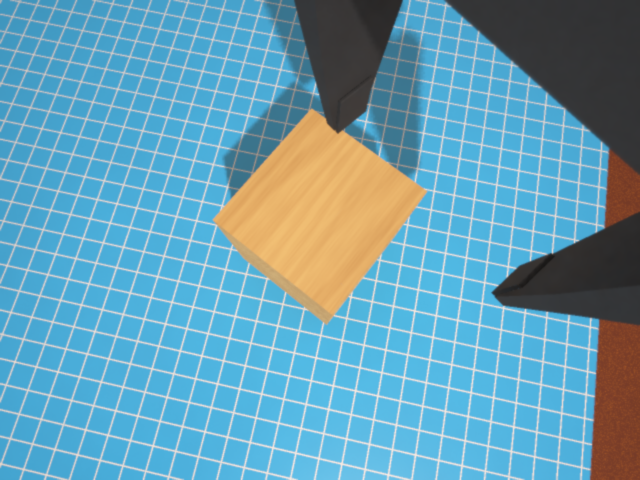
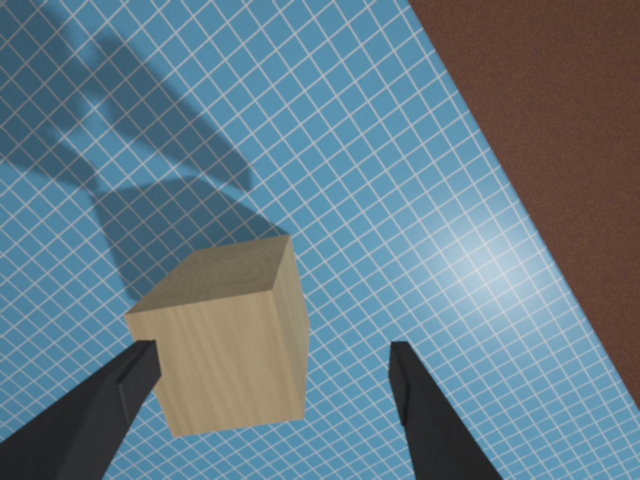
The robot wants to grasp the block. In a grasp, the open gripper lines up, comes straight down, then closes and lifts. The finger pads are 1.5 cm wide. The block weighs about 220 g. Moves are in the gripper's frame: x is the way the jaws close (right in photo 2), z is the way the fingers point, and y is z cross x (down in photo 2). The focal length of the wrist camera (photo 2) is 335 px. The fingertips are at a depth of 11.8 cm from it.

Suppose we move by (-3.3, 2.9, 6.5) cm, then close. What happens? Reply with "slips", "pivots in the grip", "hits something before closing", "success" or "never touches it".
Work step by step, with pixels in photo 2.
Open fingertips: (161, 327) and (305, 328)
Their height above the table: 4.2 cm
Way in: clear.
The fingers overlap it by 4.0 cm from their tips.
Width at the pads: 6.7 cm
Once gripped, the pads press on it about 10° from head-on.
Weight: about 220 g
Center of mass: (239, 320), 0.5 cm horizontally from the middle of where it's gripped
The pads can hold that.
Answer: success

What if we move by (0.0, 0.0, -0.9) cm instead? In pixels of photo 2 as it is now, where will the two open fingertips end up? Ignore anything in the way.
(146, 376) and (394, 377)

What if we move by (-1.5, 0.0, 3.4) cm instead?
(160, 309) and (340, 310)
